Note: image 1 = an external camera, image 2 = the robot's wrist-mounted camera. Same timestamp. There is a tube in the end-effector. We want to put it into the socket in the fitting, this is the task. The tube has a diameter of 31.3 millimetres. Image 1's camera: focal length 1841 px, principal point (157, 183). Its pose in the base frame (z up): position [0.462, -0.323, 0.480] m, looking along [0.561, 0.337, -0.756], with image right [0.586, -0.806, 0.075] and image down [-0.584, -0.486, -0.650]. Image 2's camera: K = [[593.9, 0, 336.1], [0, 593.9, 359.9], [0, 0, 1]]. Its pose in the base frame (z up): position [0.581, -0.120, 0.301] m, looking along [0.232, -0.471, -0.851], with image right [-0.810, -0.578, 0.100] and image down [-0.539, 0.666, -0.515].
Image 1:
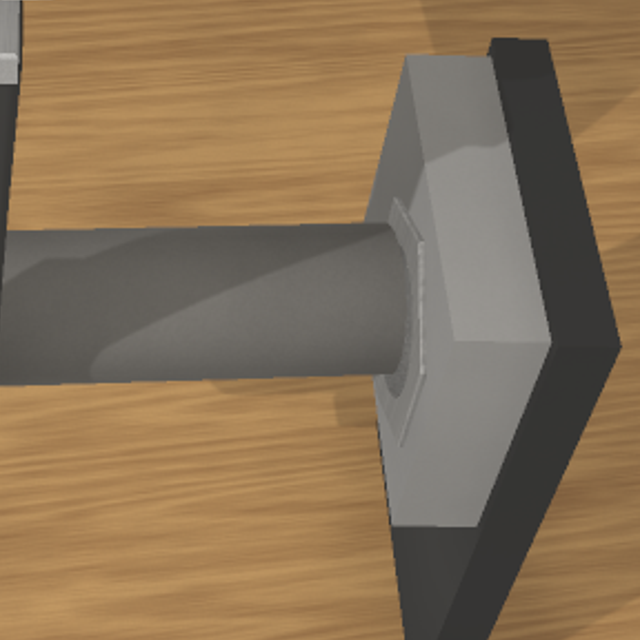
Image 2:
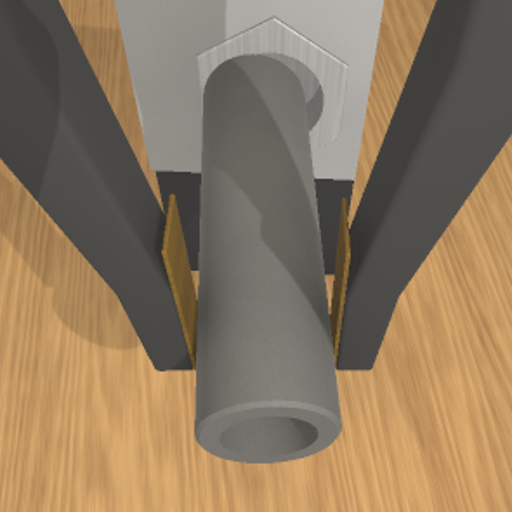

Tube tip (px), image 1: (387, 298)
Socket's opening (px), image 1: (395, 320)
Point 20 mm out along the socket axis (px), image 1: (298, 318)
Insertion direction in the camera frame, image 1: [1.00, 0.02, 0.08]
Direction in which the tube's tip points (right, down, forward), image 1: [0.99, -0.02, 0.12]
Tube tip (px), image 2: (254, 102)
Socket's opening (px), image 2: (273, 101)
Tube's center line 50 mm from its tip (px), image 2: (260, 221)
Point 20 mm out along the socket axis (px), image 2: (272, 144)
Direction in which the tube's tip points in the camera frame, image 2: [-0.10, -0.86, 0.51]
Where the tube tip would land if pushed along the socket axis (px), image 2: (254, 100)
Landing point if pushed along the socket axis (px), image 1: (392, 298)

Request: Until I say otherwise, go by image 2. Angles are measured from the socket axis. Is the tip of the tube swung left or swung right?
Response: It's swung left.

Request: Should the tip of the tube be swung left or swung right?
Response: It should be swung right.

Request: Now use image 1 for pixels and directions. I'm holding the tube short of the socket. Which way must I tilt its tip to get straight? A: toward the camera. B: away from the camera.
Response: A

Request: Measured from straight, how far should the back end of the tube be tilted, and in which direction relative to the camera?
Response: 2°, away from the camera
